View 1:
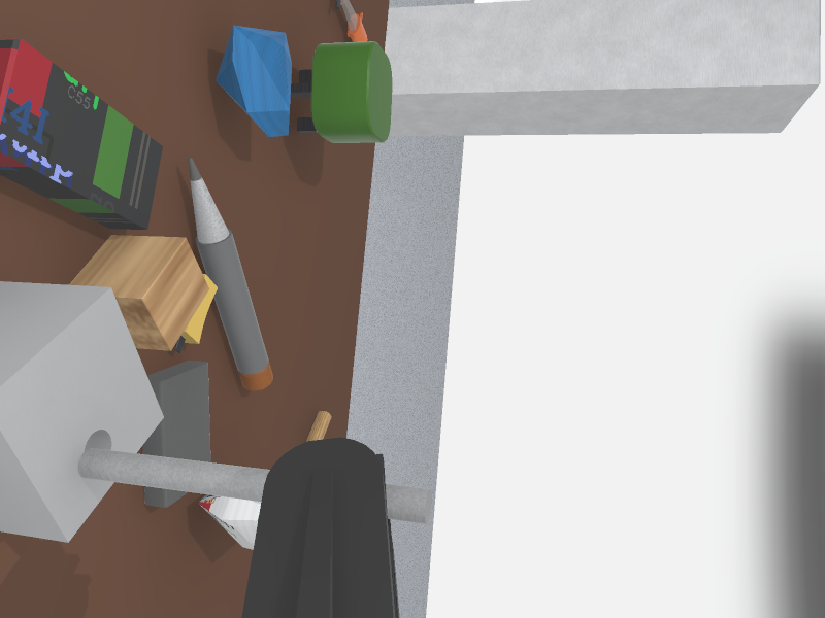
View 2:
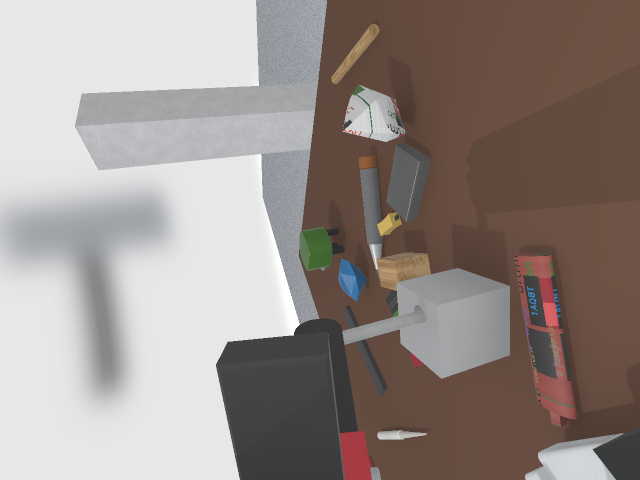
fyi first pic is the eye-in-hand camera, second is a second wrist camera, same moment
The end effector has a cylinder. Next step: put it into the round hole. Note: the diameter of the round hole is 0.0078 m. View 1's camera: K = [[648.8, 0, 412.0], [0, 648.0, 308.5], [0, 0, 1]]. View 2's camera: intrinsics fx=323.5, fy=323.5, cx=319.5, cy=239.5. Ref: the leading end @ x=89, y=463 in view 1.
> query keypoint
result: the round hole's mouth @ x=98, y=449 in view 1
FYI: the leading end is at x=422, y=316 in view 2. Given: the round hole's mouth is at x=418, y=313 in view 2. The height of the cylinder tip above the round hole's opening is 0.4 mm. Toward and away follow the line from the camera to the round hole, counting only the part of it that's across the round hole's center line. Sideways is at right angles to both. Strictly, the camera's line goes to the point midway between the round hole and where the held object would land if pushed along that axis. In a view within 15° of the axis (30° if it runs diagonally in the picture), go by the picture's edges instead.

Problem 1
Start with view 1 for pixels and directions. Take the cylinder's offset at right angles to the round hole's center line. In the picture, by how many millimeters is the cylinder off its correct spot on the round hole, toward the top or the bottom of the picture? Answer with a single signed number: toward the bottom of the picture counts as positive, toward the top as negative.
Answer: +2.8 mm

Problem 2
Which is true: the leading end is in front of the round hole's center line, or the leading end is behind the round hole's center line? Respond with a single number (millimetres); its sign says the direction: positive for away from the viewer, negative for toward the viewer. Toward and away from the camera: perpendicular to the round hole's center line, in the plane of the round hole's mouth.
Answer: -2.2

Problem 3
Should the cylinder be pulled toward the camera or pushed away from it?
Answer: pushed
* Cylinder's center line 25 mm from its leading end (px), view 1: x=205, y=477
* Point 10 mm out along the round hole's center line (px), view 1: x=142, y=454
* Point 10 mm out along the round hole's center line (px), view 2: x=400, y=318
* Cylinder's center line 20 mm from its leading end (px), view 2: x=384, y=326
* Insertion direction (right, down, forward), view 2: [0.95, -0.17, 0.27]
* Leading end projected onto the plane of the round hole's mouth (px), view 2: x=423, y=315
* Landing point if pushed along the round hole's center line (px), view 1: x=87, y=462
